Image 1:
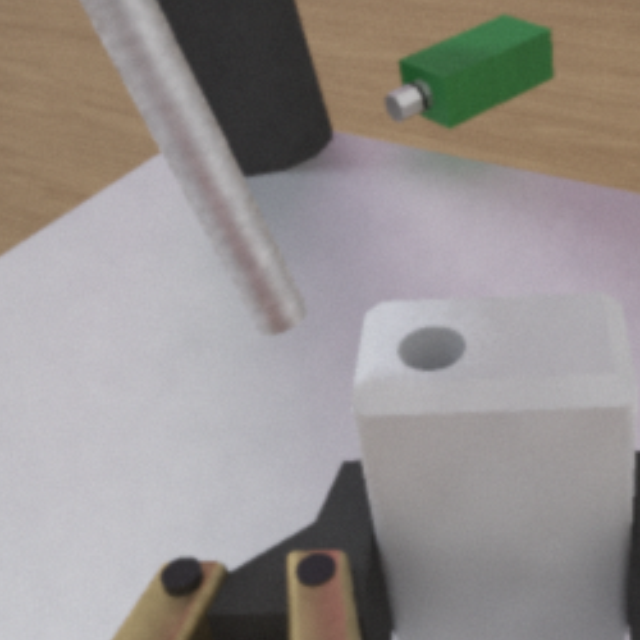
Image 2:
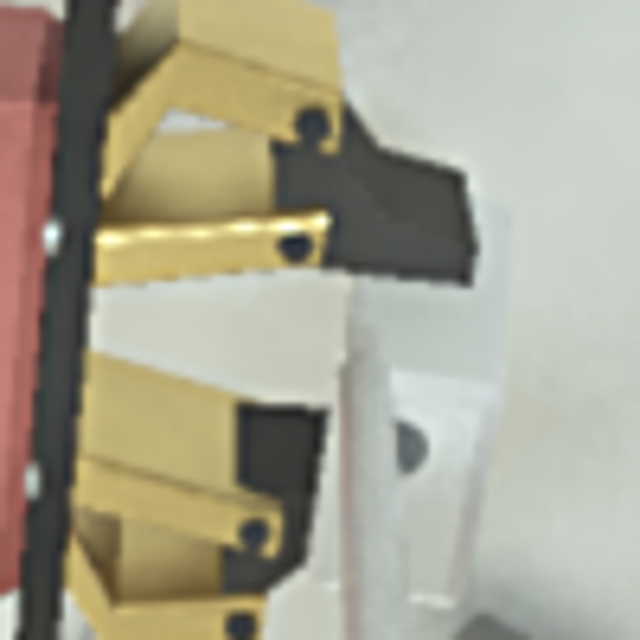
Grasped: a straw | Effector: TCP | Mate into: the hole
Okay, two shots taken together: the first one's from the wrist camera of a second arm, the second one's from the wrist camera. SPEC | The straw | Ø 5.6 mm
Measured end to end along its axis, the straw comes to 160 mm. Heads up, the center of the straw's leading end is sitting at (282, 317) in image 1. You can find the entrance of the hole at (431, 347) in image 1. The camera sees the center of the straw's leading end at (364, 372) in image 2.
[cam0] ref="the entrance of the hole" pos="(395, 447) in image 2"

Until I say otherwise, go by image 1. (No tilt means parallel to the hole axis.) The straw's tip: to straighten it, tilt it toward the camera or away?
Away, by 6°.
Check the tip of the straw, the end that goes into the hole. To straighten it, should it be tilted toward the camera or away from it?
Away from it
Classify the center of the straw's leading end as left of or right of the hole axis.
left
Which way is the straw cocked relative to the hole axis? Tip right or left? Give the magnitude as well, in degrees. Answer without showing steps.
13° right
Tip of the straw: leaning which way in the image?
Right
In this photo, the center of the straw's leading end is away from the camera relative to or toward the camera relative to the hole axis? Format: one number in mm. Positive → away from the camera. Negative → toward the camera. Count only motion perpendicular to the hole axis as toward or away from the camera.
-1.8
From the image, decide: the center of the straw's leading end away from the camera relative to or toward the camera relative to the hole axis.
toward
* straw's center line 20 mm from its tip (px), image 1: (194, 147)
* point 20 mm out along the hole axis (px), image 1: (413, 192)
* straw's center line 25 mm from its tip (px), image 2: (367, 446)
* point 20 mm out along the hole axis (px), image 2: (384, 547)
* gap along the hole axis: 9.0 mm
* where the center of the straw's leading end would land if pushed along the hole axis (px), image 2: (370, 331)
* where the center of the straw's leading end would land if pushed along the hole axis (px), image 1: (297, 383)
